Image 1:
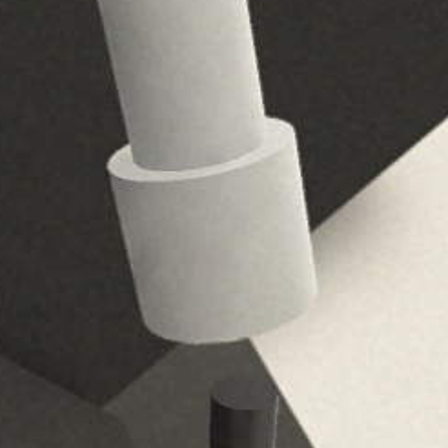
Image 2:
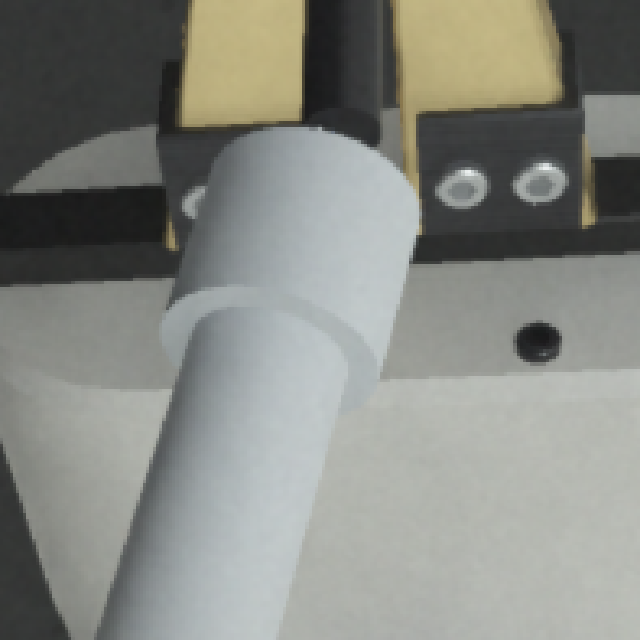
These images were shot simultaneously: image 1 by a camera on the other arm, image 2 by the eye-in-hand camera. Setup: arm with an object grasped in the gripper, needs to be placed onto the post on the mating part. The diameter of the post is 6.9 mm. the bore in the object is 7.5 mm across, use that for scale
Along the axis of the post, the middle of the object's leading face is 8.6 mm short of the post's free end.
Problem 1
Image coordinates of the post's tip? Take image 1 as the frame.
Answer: (244, 392)
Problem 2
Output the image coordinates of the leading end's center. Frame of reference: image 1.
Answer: (230, 303)
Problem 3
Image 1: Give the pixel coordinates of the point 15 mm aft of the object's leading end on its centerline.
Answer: (202, 158)
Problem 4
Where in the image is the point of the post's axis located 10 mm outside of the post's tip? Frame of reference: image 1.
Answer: (249, 304)
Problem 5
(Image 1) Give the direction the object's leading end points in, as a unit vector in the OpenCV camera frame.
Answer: [0.18, 0.85, 0.50]
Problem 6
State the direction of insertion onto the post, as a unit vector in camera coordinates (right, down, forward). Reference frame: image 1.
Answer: [-0.03, 0.84, 0.54]
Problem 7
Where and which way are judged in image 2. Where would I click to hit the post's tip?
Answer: (341, 133)
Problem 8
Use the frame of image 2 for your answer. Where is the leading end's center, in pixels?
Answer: (314, 197)
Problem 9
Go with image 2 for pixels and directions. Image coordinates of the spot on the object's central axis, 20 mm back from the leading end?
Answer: (256, 397)
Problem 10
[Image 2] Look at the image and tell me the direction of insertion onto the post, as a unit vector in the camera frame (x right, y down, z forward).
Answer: [0.07, -0.87, 0.49]
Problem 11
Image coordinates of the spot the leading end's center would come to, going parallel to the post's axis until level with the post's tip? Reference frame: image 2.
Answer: (316, 115)
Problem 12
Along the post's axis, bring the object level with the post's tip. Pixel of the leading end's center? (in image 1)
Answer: (227, 378)
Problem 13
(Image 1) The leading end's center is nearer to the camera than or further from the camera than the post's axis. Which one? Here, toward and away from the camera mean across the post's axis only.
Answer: Further
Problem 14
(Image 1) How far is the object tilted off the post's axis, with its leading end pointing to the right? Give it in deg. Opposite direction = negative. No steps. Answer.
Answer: 12.0
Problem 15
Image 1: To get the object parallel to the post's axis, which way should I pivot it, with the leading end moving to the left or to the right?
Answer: Left
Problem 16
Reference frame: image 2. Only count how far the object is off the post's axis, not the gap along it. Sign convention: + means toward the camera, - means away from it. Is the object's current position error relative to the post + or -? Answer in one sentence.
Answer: The error is +.
